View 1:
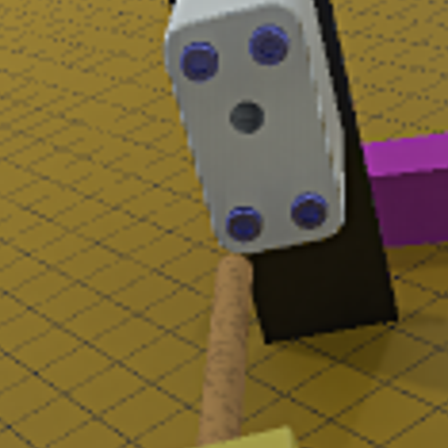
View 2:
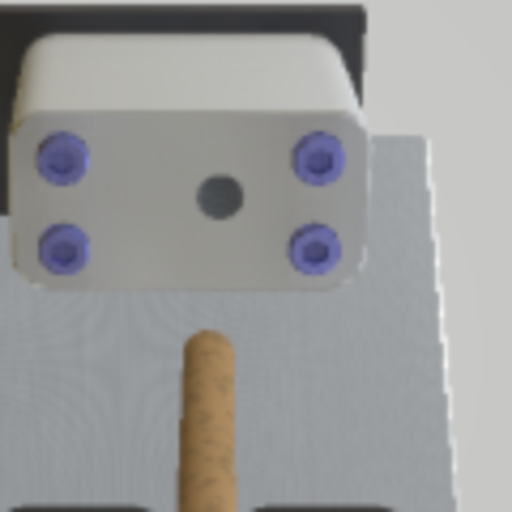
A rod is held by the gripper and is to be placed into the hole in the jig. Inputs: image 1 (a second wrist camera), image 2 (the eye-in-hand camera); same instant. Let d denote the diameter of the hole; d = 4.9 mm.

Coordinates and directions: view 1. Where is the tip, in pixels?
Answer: [234, 269]
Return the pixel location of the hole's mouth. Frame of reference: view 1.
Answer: [247, 117]
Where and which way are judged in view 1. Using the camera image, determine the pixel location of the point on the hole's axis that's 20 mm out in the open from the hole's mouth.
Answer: [239, 178]
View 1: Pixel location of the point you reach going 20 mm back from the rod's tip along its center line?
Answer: [225, 370]
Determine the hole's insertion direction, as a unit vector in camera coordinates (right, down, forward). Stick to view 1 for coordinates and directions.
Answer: [0.11, -0.54, 0.83]
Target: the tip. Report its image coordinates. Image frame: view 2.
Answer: [208, 352]
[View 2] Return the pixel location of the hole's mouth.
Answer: [220, 197]
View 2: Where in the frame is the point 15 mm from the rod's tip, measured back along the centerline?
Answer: [207, 433]
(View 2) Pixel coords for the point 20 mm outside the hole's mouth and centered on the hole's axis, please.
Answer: [230, 270]
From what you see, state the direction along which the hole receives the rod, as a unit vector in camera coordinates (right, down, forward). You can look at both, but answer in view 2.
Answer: [0.00, -0.41, 0.91]
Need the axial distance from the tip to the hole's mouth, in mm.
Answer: 39.0
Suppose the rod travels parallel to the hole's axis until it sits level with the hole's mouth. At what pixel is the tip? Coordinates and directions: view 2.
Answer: [192, 195]
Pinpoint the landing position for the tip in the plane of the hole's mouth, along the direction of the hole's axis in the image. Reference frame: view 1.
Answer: [250, 135]
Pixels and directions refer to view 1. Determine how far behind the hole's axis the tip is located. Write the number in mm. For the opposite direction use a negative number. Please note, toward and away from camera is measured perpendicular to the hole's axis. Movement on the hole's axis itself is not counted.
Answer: 2.7
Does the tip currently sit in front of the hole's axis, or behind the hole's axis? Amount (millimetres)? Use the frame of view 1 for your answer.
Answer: 2.7 mm behind
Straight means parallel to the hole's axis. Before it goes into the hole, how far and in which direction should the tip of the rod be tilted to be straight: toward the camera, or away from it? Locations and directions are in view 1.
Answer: 2.5° away from the camera
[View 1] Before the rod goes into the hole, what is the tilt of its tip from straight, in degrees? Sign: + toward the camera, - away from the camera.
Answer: +2.5°
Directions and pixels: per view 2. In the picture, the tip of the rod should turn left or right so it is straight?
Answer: left
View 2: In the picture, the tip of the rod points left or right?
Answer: right
